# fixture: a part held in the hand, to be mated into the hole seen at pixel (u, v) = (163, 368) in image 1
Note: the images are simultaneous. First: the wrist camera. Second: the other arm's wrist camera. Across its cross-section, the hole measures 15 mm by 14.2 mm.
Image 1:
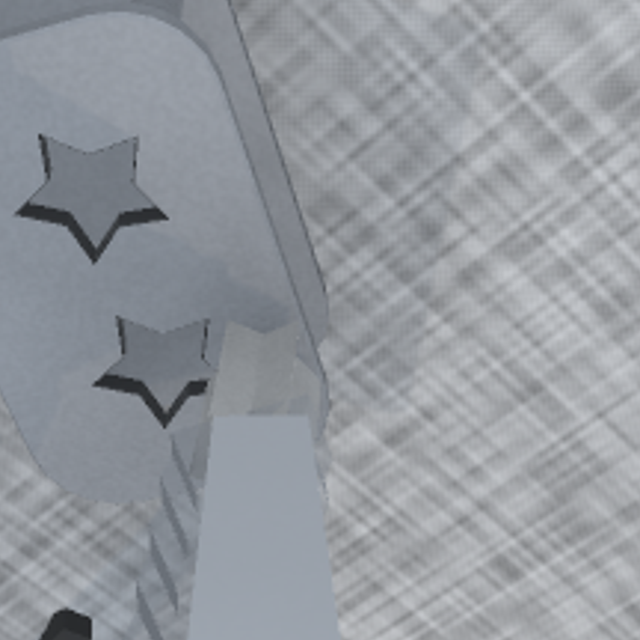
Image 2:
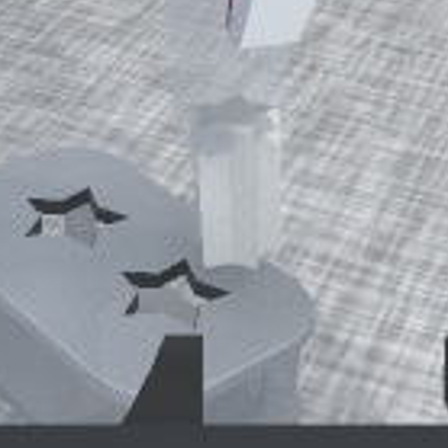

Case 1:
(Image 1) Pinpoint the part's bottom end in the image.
[264, 362]
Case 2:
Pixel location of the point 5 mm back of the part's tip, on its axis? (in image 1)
[261, 385]
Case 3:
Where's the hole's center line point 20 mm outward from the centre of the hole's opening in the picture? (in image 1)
[151, 490]
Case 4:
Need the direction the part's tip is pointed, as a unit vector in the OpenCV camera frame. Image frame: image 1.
[0.09, -0.53, 0.84]
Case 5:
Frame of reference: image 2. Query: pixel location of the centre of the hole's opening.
[171, 292]
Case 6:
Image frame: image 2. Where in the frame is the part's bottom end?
[237, 251]
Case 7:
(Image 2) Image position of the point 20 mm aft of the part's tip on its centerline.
[231, 115]
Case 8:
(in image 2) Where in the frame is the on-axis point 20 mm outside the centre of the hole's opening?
[178, 165]
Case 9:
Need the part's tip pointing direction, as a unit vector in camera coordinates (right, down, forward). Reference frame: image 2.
[0.05, 0.83, 0.55]
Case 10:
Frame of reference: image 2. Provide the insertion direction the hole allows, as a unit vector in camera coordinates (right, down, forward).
[-0.07, 0.75, 0.66]
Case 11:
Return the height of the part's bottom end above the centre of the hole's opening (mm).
2.4
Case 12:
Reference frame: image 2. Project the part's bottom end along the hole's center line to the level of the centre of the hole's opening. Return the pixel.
[235, 265]
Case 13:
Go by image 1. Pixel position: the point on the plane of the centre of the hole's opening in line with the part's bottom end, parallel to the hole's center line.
[264, 349]
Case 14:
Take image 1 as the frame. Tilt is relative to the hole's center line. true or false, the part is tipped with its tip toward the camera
false
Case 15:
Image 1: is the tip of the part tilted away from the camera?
yes
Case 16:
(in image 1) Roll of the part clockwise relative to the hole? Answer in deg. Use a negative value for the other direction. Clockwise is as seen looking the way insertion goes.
-2.7
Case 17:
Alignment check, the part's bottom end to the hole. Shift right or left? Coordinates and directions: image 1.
left
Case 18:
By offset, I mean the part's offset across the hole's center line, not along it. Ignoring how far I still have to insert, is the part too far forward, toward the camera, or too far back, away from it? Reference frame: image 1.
It's too far forward.
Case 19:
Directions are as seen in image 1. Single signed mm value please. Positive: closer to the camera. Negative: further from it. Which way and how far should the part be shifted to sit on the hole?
-3.4
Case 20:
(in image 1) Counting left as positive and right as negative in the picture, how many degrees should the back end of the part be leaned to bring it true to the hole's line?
-3.6°
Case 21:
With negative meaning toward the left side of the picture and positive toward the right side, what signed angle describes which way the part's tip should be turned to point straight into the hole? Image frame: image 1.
-3.6°
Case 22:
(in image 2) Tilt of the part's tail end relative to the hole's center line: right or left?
left
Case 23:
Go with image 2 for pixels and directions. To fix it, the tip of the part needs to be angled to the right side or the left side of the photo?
It needs to be angled to the left side.
